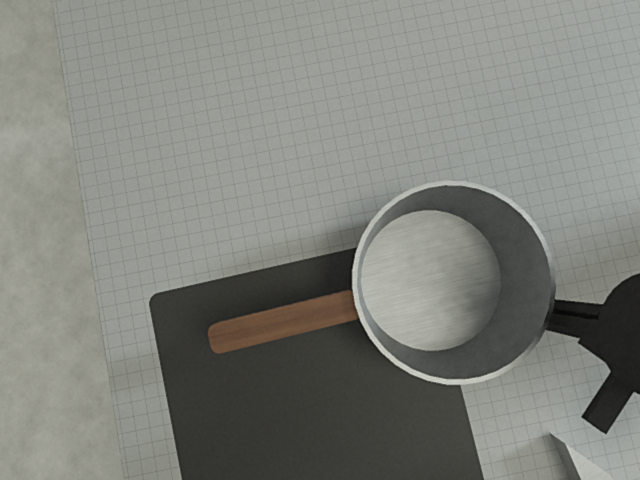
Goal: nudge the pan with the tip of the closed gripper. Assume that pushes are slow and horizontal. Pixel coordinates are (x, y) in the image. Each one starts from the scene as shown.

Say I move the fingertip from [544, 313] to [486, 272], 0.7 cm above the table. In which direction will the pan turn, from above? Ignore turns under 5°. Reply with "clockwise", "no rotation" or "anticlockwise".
anticlockwise

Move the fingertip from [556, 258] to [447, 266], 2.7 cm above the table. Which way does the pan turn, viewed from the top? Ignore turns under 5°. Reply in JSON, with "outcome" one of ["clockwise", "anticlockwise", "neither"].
{"outcome": "anticlockwise"}

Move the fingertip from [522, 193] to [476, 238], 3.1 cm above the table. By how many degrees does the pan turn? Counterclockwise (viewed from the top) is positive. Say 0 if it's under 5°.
0
